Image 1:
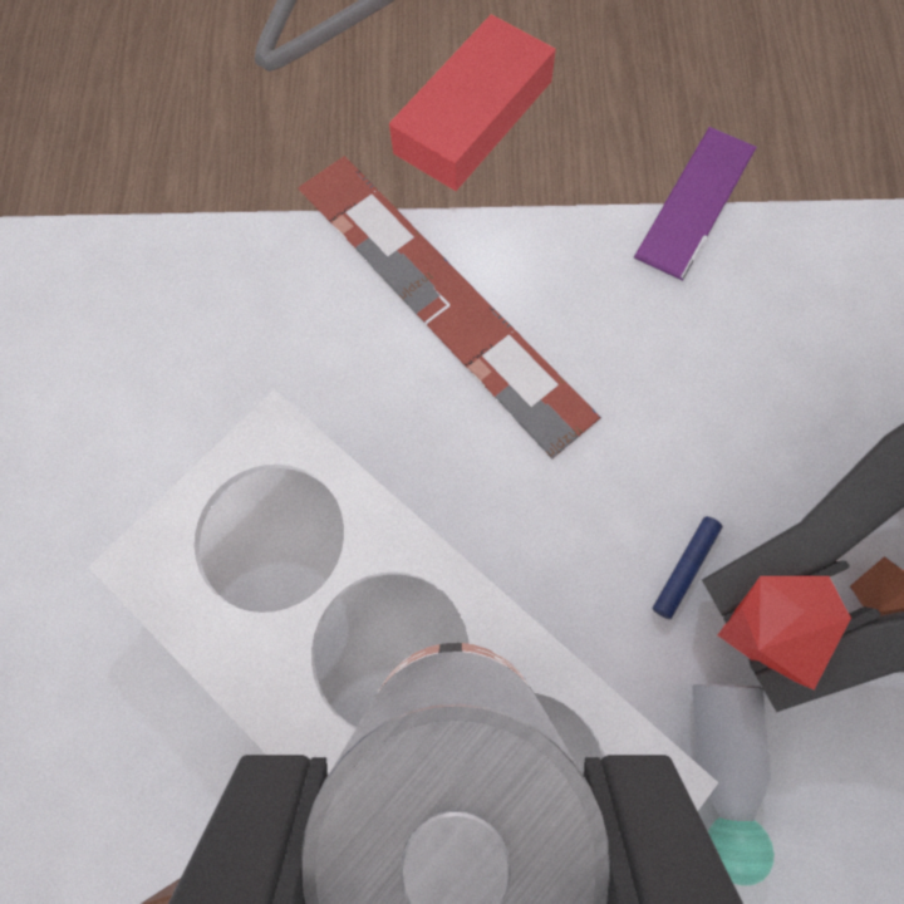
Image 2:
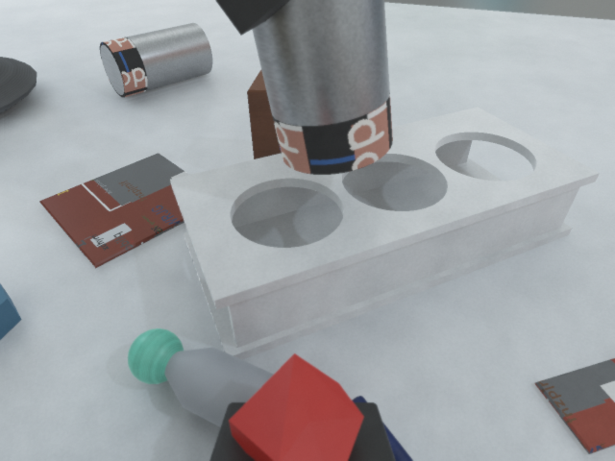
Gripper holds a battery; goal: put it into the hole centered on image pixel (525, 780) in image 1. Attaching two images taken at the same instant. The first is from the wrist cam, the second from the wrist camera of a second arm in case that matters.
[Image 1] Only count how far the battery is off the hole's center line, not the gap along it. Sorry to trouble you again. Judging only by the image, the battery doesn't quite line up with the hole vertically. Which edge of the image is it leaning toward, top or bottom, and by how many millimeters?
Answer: Top, 10.2 mm
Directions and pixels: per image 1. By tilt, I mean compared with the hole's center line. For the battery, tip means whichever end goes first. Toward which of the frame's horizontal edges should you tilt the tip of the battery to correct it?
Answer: Toward the bottom edge
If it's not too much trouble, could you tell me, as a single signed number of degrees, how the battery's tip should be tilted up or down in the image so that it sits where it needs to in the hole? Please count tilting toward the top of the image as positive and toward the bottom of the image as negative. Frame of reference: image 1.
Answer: -9.7°
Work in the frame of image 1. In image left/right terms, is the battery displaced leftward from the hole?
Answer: Yes
